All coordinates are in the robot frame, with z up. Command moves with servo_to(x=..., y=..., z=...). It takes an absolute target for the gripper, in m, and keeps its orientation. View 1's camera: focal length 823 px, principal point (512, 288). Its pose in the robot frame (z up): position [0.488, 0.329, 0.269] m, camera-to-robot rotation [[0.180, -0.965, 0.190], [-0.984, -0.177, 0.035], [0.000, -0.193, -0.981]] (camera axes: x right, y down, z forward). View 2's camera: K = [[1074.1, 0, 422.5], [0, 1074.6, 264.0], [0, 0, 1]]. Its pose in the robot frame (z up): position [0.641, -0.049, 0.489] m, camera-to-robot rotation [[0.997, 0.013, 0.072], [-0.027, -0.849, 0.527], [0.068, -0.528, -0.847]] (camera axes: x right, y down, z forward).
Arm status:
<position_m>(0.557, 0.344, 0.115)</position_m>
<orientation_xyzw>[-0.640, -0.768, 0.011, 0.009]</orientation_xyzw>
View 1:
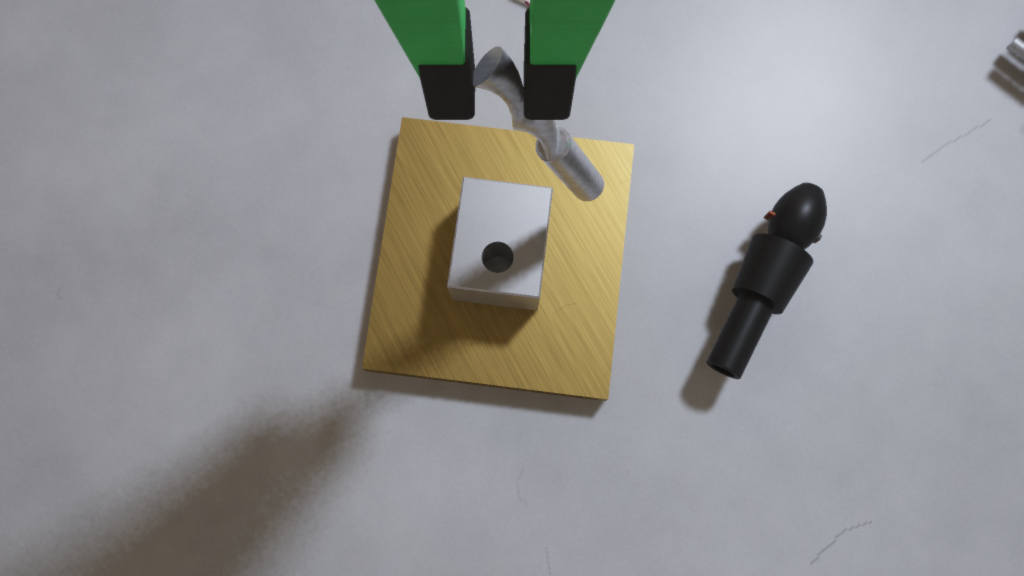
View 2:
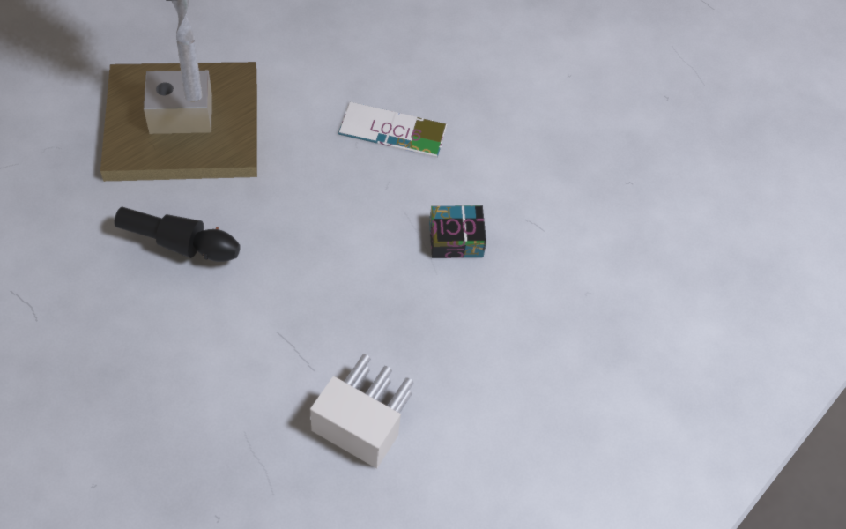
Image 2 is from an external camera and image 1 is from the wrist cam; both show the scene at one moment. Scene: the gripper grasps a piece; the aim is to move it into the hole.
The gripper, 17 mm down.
servo_to(x=0.557, y=0.344, z=0.098)
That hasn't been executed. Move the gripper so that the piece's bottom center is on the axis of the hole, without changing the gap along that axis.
servo_to(x=0.537, y=0.366, z=0.115)
